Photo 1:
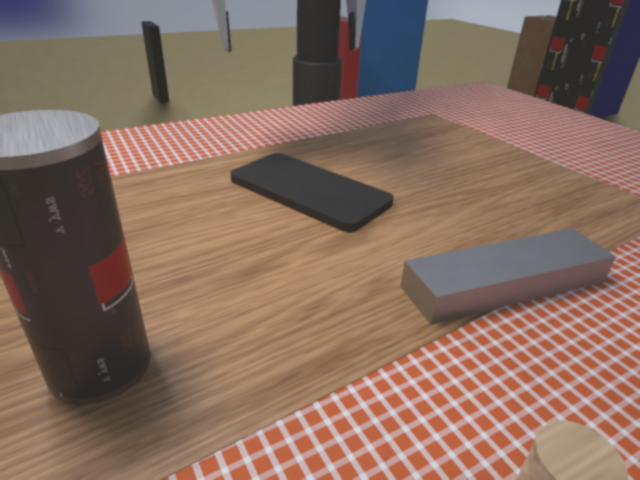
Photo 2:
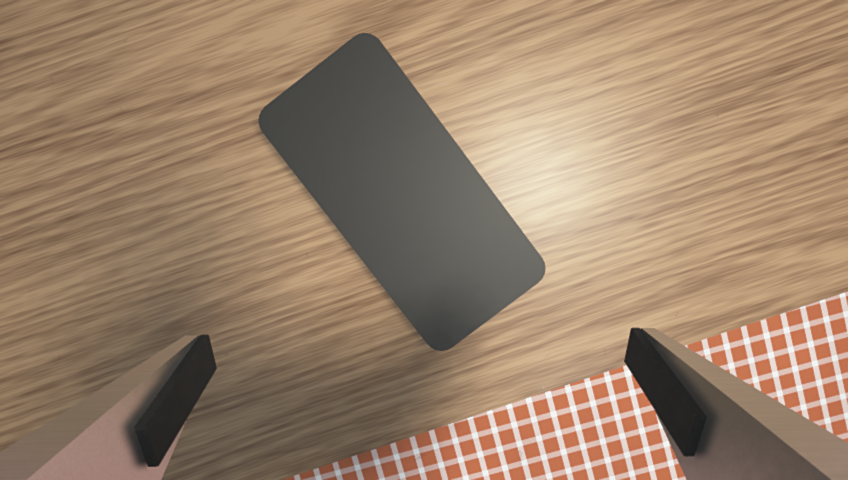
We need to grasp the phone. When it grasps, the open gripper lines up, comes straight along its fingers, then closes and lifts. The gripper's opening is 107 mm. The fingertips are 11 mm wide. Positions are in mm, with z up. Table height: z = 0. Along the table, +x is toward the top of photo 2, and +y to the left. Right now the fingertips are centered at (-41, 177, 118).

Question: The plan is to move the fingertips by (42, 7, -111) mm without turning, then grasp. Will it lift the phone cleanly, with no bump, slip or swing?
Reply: No

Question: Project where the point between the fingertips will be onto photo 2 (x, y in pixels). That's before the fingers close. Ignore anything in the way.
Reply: (404, 195)
